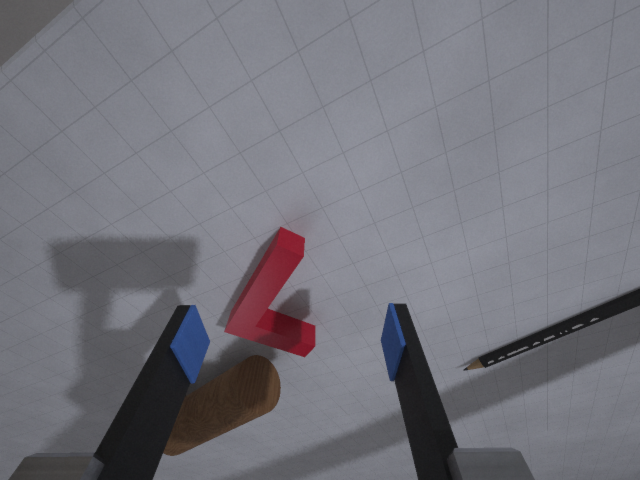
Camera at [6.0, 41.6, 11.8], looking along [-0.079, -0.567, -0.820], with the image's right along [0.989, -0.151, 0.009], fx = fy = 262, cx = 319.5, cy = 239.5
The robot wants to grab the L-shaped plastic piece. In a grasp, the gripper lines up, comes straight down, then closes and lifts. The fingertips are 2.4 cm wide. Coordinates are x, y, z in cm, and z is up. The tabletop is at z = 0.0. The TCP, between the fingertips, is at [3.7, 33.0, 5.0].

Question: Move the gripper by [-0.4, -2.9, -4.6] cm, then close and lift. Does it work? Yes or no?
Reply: No

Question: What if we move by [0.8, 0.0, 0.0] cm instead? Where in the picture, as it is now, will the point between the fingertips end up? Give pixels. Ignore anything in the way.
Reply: [313, 321]

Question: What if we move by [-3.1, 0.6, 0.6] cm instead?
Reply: [209, 335]
